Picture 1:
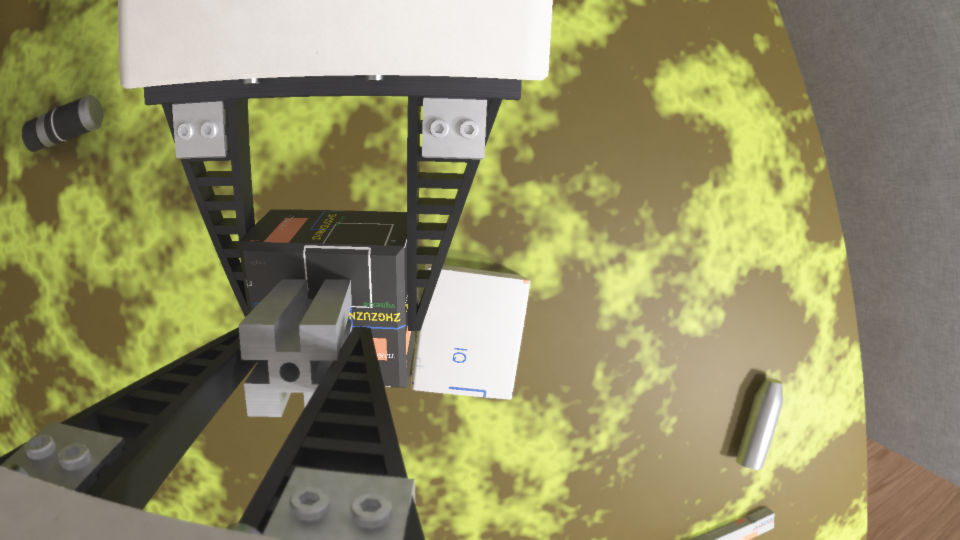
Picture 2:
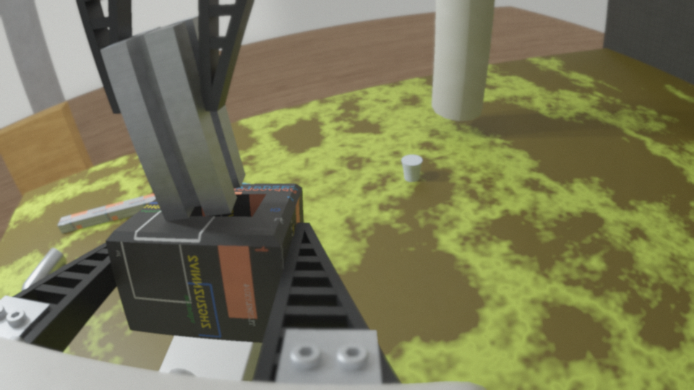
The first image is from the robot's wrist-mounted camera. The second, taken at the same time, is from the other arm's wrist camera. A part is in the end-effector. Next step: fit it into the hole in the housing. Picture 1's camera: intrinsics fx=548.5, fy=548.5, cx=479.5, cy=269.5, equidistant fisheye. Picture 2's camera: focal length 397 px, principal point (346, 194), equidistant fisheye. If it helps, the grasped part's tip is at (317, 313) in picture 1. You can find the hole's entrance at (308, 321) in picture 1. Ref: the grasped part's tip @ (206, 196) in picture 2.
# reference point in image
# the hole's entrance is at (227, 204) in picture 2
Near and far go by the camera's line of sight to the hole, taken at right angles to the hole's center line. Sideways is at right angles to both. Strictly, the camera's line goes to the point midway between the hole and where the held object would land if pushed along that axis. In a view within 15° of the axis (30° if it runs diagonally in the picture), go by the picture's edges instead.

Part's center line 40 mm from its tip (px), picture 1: (296, 358)
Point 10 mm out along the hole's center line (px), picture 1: (299, 339)
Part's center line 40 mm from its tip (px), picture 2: (162, 64)
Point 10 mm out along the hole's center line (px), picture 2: (224, 172)
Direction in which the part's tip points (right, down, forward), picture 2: [0.14, 0.83, 0.54]
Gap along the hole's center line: 0.4 cm
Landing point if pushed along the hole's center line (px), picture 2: (208, 210)
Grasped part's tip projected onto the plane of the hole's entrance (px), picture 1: (320, 307)
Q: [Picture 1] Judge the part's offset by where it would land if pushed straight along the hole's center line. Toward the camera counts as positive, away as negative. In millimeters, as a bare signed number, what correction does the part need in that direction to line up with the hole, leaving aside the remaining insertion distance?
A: -7
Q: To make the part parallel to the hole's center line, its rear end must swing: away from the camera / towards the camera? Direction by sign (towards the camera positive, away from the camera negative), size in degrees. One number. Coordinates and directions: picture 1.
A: -17
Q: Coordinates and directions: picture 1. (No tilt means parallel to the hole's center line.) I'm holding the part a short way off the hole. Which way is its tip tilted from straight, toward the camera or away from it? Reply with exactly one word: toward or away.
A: away
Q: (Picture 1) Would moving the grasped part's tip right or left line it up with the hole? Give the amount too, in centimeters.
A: Left, 0.1 cm
